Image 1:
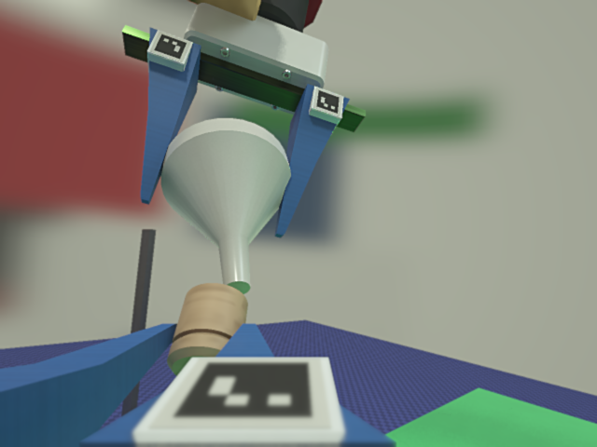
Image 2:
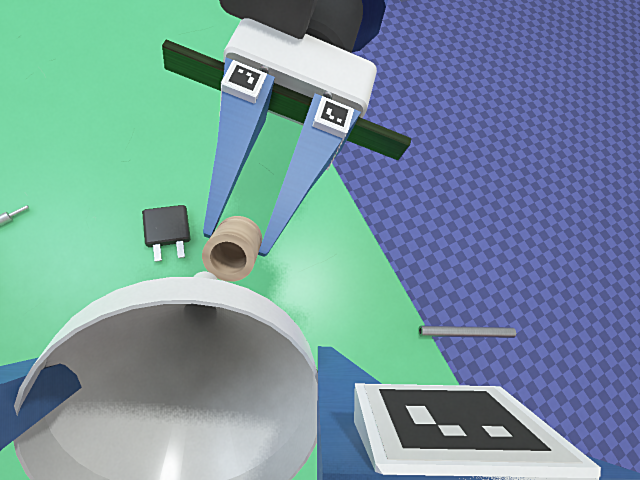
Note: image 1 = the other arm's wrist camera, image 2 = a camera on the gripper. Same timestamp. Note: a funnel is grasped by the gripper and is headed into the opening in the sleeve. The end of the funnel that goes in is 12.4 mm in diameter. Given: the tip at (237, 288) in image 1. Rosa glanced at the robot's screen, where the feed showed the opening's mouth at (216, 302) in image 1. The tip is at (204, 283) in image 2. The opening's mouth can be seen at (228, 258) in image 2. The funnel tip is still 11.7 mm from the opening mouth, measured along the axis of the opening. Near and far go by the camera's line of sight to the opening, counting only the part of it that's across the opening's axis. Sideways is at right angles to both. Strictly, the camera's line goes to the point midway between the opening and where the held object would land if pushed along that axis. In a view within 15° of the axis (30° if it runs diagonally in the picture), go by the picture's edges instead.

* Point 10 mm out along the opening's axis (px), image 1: (221, 279)
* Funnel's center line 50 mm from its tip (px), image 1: (229, 199)
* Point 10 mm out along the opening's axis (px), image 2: (222, 269)
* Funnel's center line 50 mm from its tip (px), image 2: (191, 369)
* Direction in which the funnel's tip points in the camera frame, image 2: [-0.21, -0.34, 0.92]
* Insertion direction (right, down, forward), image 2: [0.00, -0.38, 0.93]
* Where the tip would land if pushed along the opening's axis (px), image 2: (212, 269)
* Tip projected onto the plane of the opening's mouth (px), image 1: (232, 315)
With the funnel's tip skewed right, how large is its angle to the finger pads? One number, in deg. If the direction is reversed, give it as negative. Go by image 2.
-12
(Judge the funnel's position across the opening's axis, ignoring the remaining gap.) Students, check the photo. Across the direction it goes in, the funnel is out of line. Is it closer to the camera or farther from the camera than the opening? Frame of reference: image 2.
Farther
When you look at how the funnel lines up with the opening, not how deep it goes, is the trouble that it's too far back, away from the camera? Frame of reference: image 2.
Yes
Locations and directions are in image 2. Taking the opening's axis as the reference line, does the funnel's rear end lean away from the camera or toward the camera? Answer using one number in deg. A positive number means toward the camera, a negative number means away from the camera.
8
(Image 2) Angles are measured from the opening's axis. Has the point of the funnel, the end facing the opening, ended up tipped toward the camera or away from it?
Away from it
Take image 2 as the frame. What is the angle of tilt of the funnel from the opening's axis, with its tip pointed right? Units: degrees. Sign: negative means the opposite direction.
-9
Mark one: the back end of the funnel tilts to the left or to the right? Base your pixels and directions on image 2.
right
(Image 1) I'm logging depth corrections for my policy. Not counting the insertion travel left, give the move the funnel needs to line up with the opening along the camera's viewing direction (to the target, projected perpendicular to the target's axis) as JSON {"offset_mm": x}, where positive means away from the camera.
{"offset_mm": -5.8}
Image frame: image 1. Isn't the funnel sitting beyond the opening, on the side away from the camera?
Yes
